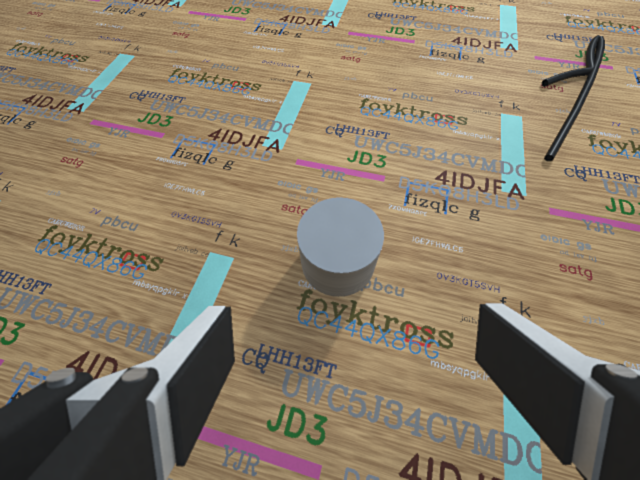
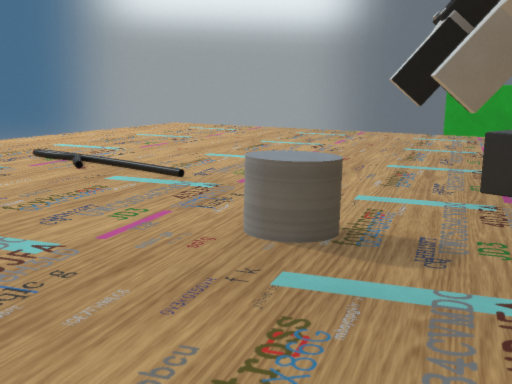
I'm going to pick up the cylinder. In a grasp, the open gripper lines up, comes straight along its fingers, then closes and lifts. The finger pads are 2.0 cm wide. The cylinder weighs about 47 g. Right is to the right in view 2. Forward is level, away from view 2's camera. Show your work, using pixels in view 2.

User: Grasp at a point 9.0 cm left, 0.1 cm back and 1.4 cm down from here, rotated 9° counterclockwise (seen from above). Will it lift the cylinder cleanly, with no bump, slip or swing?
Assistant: Open fingertips: (214, 115) and (223, 125)
Their height above the table: 5.0 cm
Way in: clear.
Between the pads: nothing. They close 1.4 cm to the side of it.
Answer: No.
